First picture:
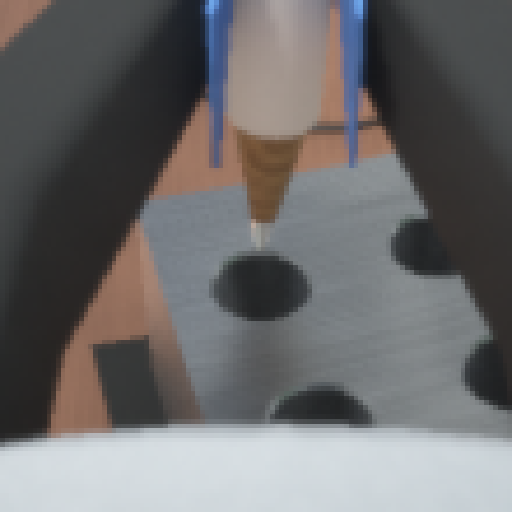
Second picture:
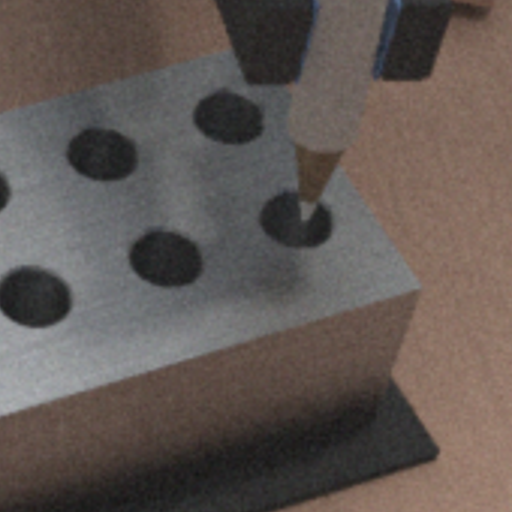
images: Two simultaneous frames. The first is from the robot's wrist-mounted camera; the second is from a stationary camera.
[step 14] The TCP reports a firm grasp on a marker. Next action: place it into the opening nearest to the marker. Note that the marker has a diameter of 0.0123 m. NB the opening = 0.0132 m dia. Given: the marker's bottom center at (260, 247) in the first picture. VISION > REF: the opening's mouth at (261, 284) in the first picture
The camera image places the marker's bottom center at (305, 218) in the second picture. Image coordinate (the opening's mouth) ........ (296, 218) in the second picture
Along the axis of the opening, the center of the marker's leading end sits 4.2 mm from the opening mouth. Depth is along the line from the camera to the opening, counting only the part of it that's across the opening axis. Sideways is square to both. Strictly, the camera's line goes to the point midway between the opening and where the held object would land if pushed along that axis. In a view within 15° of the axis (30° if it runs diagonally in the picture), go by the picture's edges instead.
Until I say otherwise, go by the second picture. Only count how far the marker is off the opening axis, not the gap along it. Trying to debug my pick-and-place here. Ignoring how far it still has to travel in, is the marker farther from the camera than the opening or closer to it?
Closer
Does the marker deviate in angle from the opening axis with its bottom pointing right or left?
Right
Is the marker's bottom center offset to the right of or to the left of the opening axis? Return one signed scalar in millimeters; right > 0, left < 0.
+1.5
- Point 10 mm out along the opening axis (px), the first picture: (260, 235)
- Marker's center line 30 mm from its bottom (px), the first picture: (274, 83)
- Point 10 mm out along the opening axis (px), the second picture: (306, 183)
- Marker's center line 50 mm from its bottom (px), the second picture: (341, 32)
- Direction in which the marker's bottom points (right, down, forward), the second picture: [0.07, 0.62, 0.78]
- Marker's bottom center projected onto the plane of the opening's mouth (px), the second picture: (300, 233)
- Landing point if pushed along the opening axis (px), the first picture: (261, 267)
